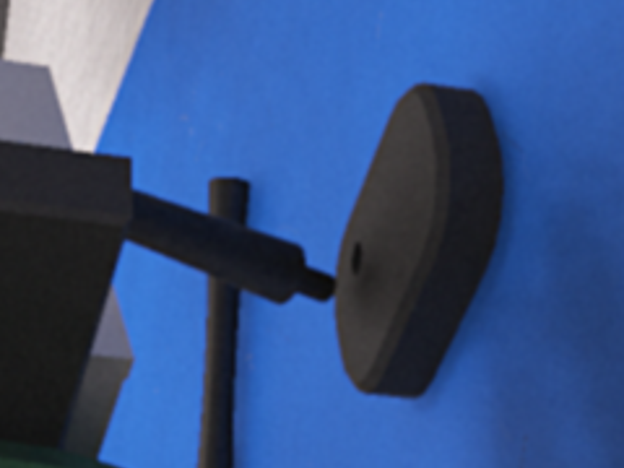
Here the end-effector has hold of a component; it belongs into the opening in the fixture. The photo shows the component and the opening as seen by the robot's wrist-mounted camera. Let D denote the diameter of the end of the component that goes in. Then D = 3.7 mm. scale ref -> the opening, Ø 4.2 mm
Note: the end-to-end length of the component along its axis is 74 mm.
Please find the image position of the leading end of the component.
x=327, y=289
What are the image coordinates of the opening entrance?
x=356, y=258
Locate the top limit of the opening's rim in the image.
x=358, y=241
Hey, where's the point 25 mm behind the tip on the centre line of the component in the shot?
x=155, y=224
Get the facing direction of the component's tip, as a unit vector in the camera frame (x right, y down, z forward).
[0.83, 0.38, 0.40]
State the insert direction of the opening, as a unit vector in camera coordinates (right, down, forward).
[0.98, 0.14, 0.15]
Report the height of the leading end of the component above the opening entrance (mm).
3.1 mm
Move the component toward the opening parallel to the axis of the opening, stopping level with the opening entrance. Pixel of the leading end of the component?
x=352, y=292
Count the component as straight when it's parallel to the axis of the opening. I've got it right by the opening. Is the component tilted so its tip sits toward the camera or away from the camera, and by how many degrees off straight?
Tip away from the camera, 18°
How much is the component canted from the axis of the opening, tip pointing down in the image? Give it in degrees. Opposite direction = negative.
12
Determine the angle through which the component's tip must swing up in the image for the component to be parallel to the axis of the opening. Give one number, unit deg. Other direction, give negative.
12
